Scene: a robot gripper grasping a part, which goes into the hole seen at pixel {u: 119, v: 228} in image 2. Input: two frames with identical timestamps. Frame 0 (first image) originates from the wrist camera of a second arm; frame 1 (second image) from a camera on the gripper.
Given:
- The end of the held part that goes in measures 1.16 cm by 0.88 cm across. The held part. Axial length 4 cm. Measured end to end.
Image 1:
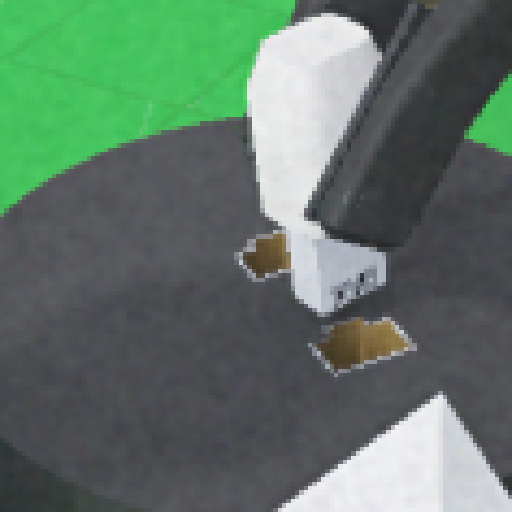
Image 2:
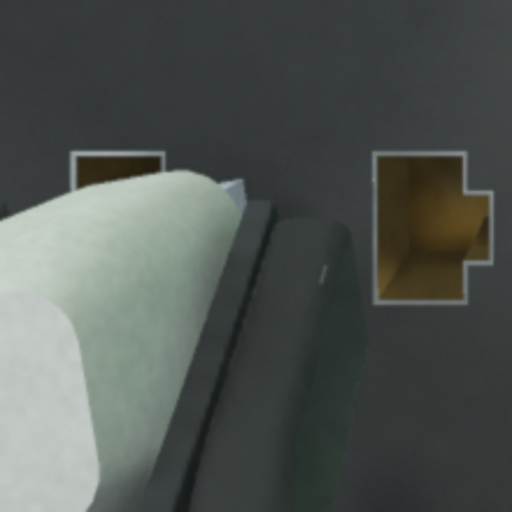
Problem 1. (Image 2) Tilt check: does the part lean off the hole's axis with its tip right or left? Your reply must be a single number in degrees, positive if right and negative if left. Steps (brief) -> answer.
Tip at (214, 257)
30 mm back along its center line: (66, 364)
If it were straight, that would be at (51, 399)
The difference has a component of 15.1 px right
At about 17.05 px/mm, that's 15.1 / 17.05 = 0.9 mm
Its back end leans asin(0.9 / 30) = 2° that way, so its tip points left
Answer: -2
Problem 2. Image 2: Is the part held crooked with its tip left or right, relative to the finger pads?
Left
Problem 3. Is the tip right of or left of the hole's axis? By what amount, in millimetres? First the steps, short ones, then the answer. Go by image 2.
Tip at (214, 257), hole at (119, 228)
Gap along the axis ≈ 3.4 mm
Pushed straight in, it lands at (228, 245)
Its miss has a component of 108.5 px right
Scale that way ≈ 11.99 px/mm
Offset = 108.5 / 11.99 = 9.0 mm
Answer: 9.0 mm right
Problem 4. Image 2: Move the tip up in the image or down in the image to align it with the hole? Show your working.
Tip at (214, 257), hole at (119, 228)
Gap along the axis ≈ 3.4 mm
Pushed straight in, it lands at (228, 245)
Its miss has a component of 17.9 px down in the image
Scale that way ≈ 11.9 px/mm
Offset = 17.9 / 11.9 = 1.5 mm
Answer: Up
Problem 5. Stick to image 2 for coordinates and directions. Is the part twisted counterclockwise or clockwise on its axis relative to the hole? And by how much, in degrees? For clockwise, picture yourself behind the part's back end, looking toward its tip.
10° counterclockwise
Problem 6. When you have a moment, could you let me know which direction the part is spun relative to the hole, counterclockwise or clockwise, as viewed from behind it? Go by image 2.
Counterclockwise
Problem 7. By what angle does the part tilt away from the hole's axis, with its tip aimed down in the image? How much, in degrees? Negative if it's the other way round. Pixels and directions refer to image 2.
4
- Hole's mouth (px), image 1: (362, 346)
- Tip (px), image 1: (341, 289)
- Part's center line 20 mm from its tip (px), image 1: (329, 172)
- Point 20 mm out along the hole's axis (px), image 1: (362, 227)
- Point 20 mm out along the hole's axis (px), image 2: (5, 302)
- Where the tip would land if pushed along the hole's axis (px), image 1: (341, 308)
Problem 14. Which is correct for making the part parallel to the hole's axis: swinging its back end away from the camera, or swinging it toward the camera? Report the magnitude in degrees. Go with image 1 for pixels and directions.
0°
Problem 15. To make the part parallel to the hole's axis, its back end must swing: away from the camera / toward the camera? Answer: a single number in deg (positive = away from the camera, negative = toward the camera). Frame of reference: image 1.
0
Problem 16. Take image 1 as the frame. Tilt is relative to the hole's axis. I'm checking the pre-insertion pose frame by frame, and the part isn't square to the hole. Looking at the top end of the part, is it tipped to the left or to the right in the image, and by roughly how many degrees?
To the left, about 4°
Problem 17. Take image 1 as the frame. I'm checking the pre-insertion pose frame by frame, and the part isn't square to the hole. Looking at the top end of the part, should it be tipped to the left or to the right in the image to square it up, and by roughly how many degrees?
To the right, about 4°
